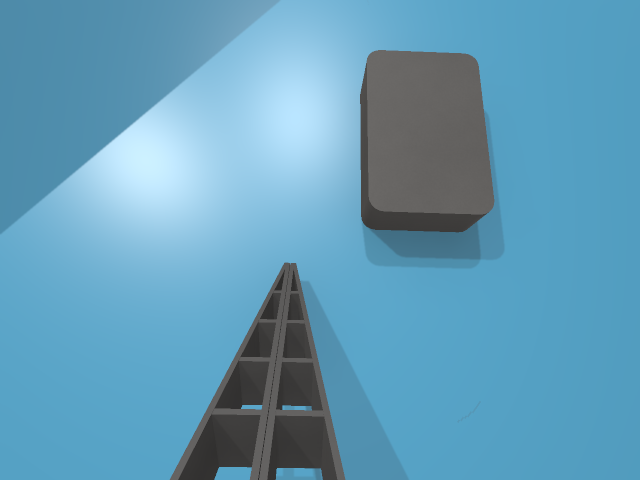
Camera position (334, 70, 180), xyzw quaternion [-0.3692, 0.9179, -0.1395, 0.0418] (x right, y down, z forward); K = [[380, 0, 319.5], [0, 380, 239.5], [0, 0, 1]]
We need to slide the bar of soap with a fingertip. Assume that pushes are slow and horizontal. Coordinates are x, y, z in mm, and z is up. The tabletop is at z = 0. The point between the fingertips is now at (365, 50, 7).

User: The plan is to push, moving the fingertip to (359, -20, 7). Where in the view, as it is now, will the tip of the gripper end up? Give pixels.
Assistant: (397, 182)

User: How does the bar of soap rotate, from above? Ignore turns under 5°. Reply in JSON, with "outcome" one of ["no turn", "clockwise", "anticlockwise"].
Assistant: {"outcome": "anticlockwise"}
